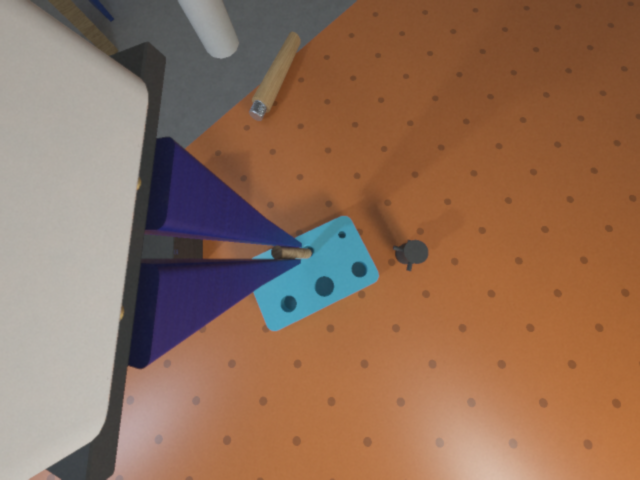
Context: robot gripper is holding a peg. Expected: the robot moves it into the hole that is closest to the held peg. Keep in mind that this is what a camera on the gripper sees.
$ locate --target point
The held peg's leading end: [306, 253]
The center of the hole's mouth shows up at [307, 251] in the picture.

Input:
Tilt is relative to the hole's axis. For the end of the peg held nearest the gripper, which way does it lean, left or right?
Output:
left
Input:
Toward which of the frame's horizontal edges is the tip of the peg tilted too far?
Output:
Toward the top edge
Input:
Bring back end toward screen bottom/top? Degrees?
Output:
Toward screen top, 4°
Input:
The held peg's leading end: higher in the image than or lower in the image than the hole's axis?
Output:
Lower
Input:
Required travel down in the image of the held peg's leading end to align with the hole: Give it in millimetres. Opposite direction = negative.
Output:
-2.7
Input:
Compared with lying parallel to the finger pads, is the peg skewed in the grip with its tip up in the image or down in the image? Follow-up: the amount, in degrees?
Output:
0°
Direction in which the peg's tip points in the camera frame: [0.31, 0.10, 0.95]
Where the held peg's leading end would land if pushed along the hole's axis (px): [307, 253]
